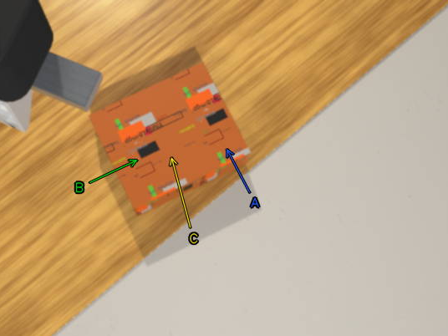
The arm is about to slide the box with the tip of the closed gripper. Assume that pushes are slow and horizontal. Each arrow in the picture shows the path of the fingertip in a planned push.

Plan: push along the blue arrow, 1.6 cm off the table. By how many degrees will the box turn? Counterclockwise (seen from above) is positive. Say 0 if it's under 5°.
15
